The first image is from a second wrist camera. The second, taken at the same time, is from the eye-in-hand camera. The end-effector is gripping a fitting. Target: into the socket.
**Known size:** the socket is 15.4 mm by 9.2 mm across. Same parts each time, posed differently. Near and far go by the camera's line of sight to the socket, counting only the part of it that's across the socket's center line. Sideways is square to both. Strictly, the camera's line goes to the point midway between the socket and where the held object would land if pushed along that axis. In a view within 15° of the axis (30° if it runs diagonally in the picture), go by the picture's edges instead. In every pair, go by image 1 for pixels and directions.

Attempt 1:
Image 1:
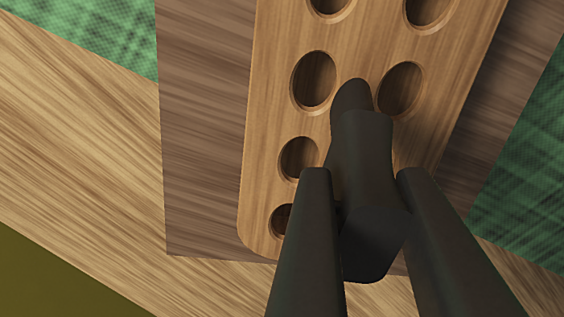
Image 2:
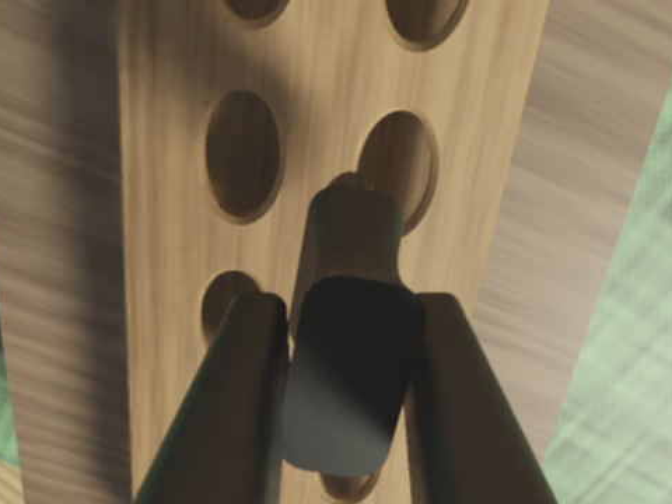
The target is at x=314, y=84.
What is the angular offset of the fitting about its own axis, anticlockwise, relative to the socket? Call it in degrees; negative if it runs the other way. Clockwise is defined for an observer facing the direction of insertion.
-4
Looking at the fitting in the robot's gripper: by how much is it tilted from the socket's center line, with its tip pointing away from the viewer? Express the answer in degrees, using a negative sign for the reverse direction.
-1
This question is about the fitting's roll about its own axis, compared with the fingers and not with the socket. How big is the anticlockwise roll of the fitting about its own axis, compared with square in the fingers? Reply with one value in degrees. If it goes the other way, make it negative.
-11
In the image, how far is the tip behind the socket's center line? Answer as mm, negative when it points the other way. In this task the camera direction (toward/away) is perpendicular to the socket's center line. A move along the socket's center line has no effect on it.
-1.6
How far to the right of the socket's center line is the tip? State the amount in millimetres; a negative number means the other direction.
6.7
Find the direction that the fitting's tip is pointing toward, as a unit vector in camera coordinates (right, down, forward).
[0.02, -0.66, 0.75]

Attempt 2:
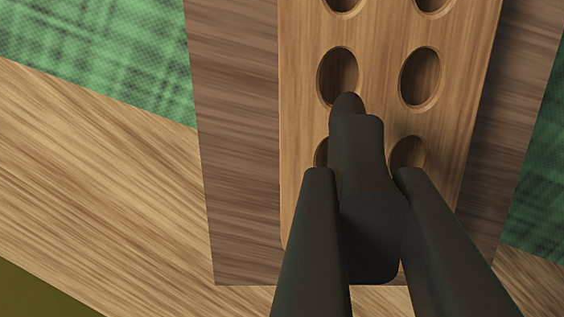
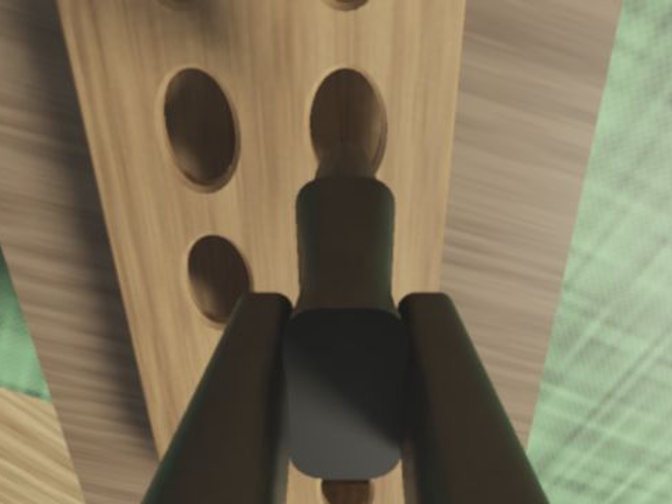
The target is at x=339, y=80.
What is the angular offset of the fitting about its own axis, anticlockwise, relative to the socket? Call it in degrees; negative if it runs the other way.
0
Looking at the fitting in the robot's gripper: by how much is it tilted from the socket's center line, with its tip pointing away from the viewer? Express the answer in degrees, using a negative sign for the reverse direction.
0
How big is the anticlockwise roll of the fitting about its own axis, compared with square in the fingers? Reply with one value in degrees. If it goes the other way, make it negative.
0
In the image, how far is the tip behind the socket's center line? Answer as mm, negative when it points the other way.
0.0
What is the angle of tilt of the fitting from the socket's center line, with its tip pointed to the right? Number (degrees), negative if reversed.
0
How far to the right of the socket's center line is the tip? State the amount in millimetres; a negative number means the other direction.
0.0
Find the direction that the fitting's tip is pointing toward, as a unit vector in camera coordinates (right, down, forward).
[0.00, -0.54, 0.84]

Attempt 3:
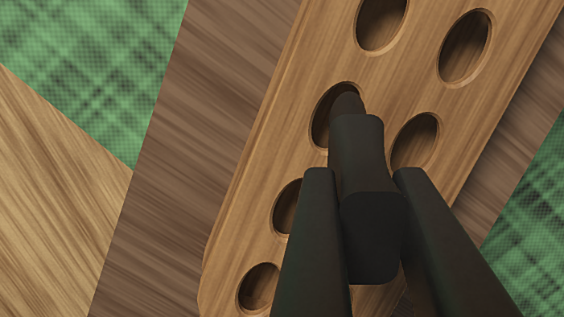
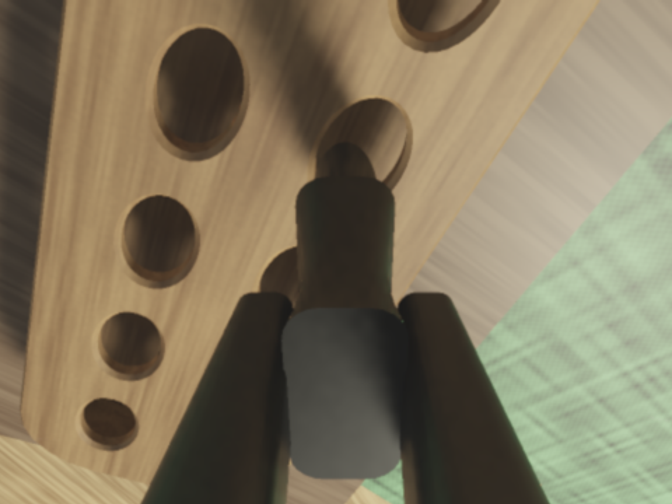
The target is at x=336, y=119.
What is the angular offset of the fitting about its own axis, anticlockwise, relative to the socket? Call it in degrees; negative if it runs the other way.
22
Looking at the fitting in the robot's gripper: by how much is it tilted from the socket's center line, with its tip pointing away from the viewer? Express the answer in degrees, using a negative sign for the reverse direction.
-8
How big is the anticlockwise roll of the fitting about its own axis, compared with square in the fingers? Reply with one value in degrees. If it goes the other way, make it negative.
0
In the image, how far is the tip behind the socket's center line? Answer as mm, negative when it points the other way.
-0.7
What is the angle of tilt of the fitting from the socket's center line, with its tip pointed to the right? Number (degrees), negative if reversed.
9
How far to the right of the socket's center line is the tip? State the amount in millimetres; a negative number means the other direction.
1.7
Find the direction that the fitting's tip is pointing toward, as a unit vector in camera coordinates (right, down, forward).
[0.00, -0.54, 0.84]
